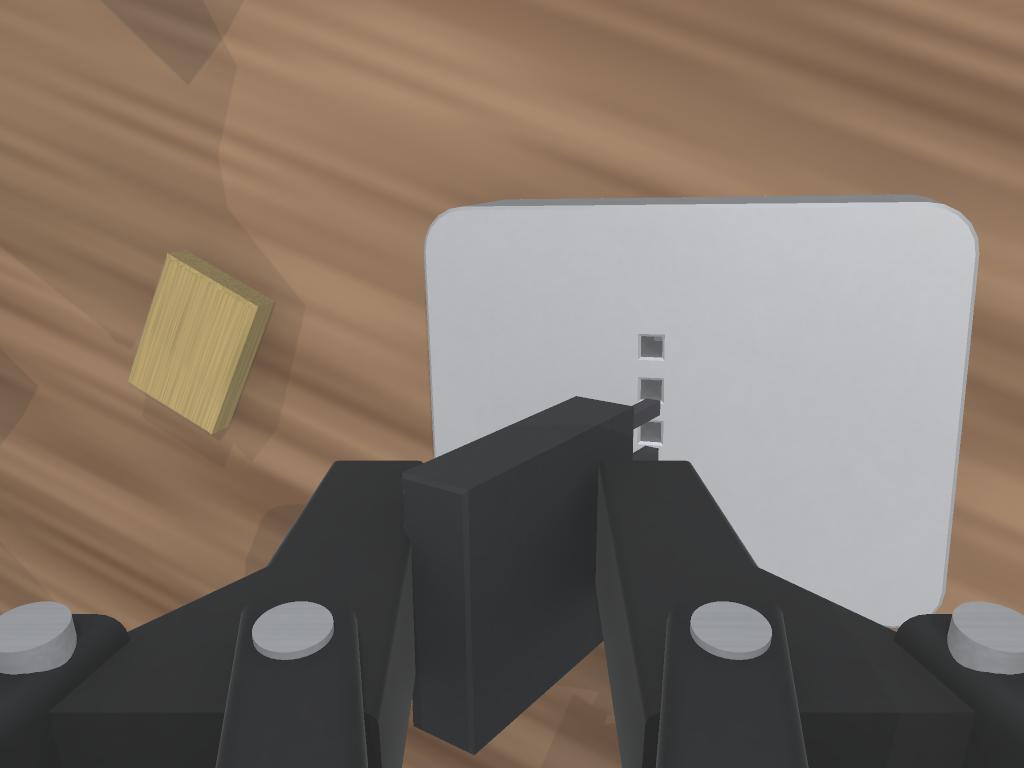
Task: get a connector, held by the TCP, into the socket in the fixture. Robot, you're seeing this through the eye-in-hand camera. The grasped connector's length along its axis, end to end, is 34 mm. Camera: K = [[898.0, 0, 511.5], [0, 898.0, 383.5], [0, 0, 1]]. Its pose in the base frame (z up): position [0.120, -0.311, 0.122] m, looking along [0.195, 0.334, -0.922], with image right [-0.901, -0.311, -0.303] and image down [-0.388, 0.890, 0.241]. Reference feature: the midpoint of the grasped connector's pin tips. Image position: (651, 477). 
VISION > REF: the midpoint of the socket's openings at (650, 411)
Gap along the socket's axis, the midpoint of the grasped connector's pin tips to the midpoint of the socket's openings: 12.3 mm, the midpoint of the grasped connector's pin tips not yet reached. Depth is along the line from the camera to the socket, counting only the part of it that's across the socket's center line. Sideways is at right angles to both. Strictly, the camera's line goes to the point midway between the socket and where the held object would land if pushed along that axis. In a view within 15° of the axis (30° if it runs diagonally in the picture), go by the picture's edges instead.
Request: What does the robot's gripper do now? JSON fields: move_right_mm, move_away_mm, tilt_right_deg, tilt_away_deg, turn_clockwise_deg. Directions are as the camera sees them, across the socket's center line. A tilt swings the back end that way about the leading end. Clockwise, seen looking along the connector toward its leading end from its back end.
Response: {"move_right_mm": -3.4, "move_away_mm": -2.2, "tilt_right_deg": 16, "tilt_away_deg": -8, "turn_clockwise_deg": -1}

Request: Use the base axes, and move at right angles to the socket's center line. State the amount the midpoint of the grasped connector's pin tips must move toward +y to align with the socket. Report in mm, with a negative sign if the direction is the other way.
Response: -2.5

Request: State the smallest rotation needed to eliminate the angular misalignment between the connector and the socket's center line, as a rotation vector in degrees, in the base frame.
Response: [7, -17, 0]

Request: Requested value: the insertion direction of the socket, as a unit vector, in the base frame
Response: [0.00, 0.00, -1.00]

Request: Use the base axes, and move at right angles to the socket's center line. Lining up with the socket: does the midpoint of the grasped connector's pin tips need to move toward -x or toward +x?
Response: +x

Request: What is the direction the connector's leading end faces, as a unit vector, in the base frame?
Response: [-0.29, -0.11, -0.95]

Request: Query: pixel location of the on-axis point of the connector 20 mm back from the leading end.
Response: (544, 547)

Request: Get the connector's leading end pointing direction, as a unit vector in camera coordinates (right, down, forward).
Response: [0.58, -0.22, 0.78]

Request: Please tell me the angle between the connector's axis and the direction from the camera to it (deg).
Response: 33

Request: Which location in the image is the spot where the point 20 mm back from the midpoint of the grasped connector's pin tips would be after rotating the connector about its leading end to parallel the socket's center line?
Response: (612, 558)
